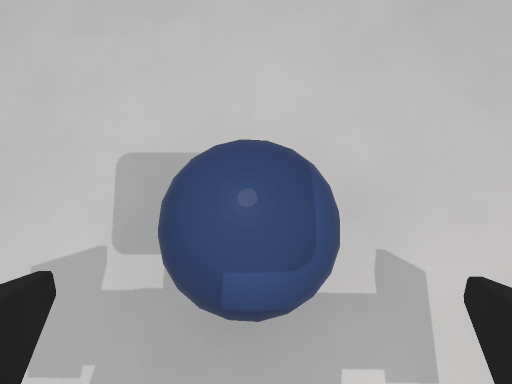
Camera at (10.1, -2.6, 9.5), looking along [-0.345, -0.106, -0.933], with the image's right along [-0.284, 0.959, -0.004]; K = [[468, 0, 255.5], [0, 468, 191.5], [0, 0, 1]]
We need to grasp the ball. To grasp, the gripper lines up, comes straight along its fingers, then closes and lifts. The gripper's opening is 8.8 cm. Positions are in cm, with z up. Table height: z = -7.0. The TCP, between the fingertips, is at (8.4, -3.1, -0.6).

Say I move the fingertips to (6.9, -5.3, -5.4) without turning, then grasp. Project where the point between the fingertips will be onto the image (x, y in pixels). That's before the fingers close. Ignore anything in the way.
(207, 247)

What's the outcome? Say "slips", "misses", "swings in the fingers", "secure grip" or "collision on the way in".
secure grip
